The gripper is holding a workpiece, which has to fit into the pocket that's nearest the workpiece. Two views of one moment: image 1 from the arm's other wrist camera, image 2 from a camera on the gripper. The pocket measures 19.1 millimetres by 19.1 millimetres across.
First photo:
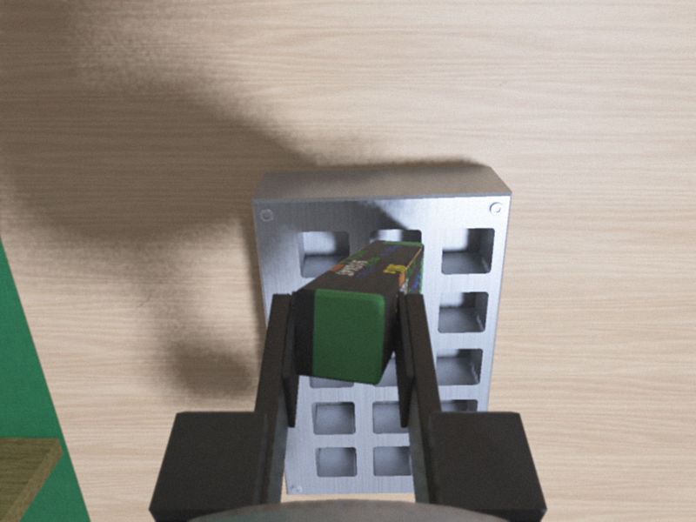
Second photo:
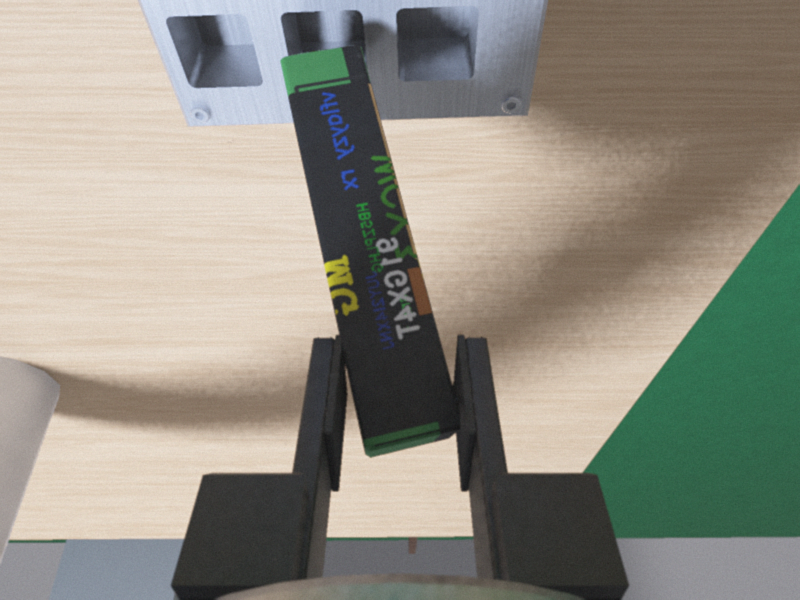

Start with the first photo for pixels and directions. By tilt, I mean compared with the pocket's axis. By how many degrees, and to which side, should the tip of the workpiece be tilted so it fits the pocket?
10° to the left

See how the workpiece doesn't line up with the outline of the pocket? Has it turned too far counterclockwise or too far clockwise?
clockwise

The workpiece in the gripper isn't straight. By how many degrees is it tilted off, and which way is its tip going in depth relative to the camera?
19°, tip away from the camera

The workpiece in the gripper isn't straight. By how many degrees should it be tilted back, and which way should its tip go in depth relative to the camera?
19°, tip toward the camera
